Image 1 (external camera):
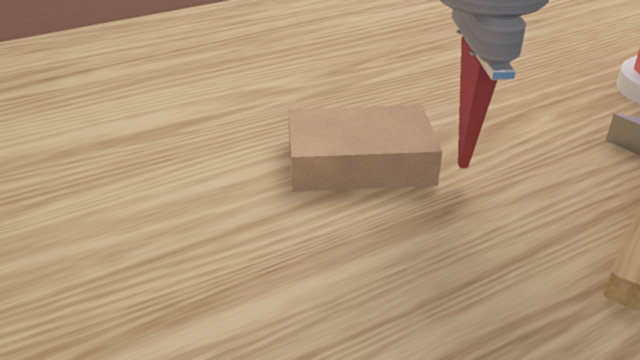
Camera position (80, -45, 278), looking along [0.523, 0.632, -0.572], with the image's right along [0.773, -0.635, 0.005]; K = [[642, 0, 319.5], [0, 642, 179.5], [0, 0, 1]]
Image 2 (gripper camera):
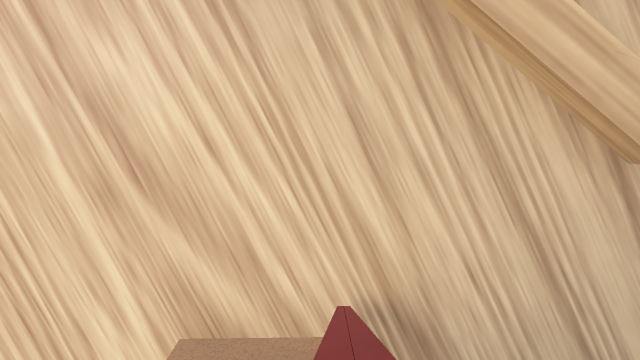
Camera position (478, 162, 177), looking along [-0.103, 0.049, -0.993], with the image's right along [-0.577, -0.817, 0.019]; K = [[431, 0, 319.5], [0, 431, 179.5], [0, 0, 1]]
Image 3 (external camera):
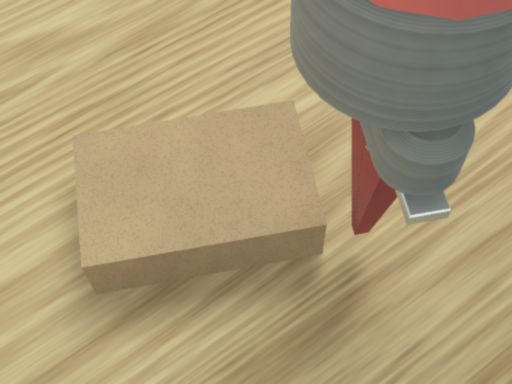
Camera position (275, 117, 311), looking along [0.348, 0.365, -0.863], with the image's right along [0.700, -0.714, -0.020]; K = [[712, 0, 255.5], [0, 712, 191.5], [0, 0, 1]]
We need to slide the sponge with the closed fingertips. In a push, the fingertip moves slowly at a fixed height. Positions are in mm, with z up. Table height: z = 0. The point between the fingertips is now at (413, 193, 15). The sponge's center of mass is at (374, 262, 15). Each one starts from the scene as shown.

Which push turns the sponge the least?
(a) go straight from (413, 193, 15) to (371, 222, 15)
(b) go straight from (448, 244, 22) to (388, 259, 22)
(b)
